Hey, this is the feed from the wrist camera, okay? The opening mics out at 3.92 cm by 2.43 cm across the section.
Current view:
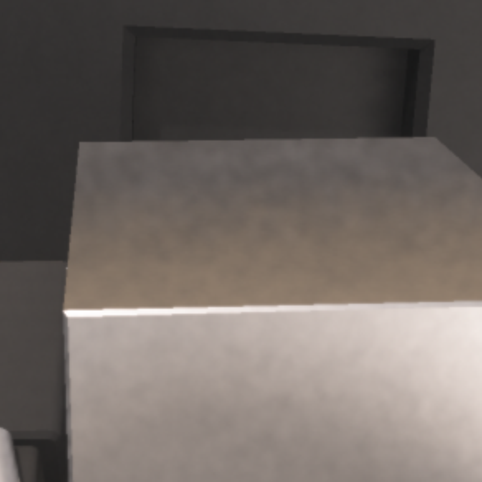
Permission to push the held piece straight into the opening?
Not yet. Tilt the held piece's rear end 2° to the left, pivoting on its leading end. Turn it 3° clockwise, as seen from its rear end. Move the held piece 5 mm to the right and 4 mm toward the top of the picture. Then push it straight in.

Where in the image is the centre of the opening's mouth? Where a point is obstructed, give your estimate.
(273, 132)

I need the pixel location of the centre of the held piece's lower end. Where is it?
(257, 242)

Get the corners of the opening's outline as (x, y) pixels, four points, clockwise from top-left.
(134, 38), (422, 50), (406, 223), (129, 212)

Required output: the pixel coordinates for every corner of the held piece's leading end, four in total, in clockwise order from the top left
(79, 141), (434, 136), (424, 338), (85, 346)

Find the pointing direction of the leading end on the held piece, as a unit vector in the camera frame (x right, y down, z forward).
[-0.08, -0.29, 0.95]

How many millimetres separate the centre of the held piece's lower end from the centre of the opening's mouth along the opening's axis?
Can't tell exactly when looking along the axis: about 40 to 60 mm. A look from the side would help.

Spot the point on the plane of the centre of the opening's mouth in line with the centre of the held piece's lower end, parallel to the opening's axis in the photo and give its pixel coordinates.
(236, 158)

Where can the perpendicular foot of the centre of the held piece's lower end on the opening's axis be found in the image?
(305, 210)

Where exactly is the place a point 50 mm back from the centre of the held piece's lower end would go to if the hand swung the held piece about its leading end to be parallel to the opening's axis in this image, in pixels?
(302, 425)

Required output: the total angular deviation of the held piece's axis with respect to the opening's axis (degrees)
2°
